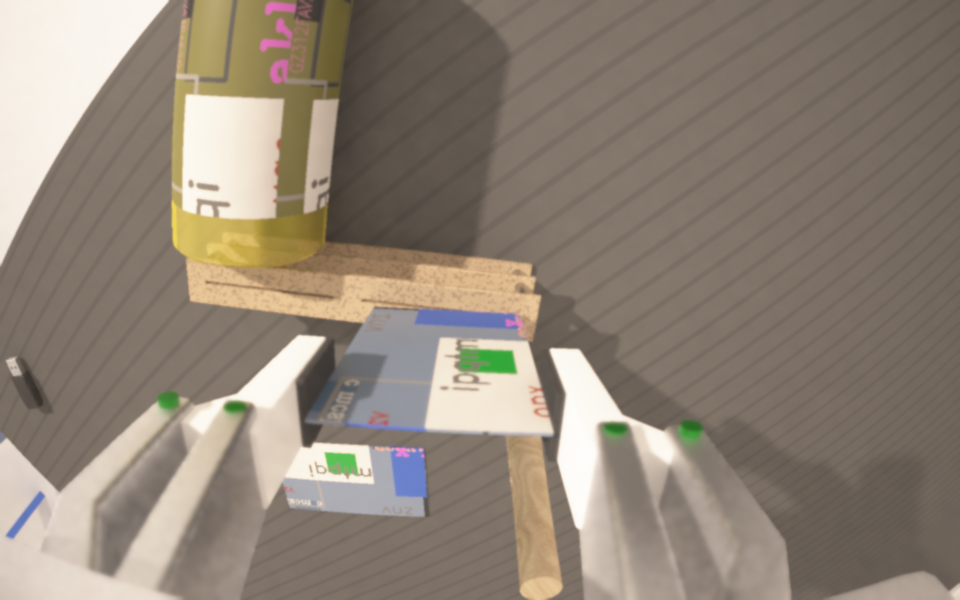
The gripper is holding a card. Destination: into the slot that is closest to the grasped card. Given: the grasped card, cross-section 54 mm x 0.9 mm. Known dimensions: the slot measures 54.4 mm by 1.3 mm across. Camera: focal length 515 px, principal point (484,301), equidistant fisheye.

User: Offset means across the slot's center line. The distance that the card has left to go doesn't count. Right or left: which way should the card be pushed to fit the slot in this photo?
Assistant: It should be pushed to the left.
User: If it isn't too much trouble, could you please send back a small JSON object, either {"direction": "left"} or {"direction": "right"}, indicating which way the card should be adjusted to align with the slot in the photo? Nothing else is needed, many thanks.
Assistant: {"direction": "left"}
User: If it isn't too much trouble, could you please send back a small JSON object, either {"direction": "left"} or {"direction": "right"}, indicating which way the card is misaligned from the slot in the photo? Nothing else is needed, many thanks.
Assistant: {"direction": "right"}
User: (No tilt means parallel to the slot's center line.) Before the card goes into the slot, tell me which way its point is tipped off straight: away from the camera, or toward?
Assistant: Away
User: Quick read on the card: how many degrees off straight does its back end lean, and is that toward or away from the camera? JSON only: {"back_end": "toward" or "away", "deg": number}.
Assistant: {"back_end": "toward", "deg": 8}
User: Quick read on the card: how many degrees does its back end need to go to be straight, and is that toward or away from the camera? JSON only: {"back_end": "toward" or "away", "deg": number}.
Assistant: {"back_end": "away", "deg": 8}
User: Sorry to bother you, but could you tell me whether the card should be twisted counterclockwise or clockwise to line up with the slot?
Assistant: Clockwise
